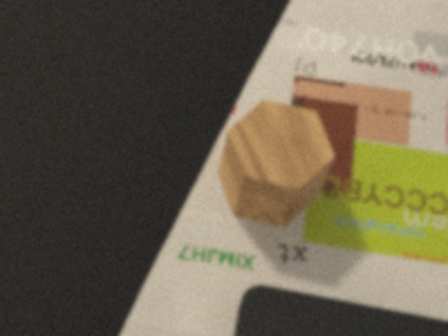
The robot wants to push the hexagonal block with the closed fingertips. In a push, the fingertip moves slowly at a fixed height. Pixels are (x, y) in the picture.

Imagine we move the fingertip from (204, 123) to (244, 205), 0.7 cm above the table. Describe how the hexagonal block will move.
It slides, and turns counterclockwise by about 55° (seen from above).
